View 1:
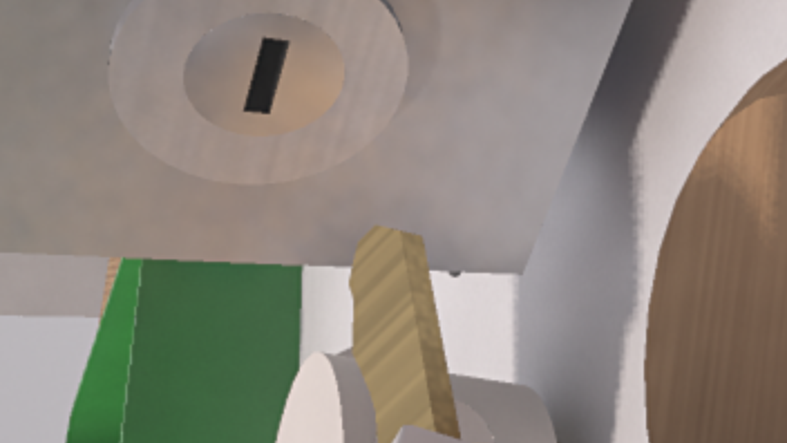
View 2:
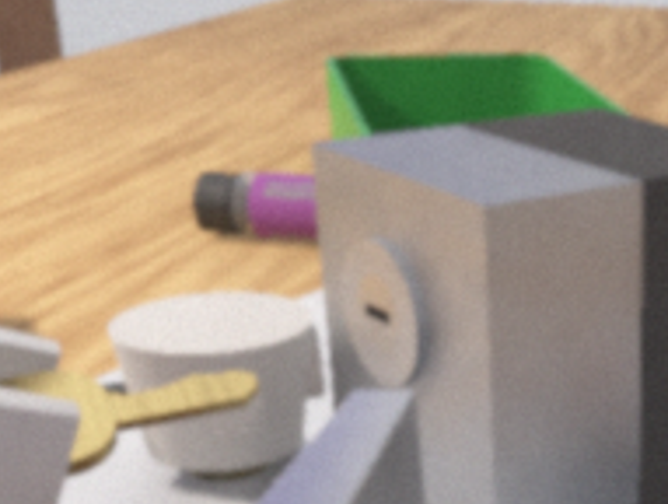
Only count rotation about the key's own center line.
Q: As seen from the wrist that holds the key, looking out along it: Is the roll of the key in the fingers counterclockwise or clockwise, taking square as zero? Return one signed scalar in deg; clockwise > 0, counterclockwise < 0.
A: 17.6
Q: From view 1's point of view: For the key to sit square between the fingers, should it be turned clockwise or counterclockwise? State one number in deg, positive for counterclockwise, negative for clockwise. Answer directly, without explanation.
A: 17.6
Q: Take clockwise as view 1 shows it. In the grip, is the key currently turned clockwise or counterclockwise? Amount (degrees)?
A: 17.6° clockwise
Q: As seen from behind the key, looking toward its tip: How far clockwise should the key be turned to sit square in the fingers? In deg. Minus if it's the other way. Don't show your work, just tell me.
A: -17.6
